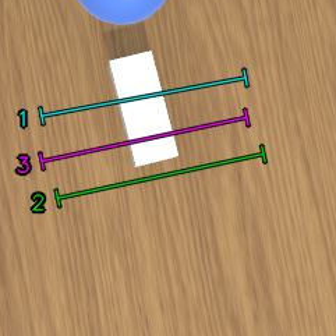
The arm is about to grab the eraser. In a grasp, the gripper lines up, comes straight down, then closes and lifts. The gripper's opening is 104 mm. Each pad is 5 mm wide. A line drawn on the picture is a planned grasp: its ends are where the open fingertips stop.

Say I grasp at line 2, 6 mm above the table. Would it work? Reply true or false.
false
